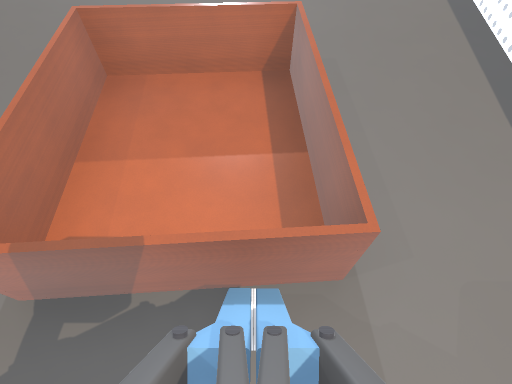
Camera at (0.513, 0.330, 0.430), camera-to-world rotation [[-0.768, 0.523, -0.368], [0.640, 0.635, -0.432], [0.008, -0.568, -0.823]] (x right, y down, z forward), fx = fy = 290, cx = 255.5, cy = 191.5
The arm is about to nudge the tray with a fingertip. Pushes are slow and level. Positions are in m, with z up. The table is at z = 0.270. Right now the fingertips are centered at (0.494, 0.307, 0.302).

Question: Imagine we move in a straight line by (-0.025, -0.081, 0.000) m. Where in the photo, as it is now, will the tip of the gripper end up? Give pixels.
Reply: (196, 165)

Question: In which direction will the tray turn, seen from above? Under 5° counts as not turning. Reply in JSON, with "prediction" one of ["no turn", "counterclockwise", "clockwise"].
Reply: {"prediction": "no turn"}

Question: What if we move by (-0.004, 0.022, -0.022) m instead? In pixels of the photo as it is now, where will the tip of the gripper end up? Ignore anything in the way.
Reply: (291, 353)

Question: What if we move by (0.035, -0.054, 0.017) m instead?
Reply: (103, 248)
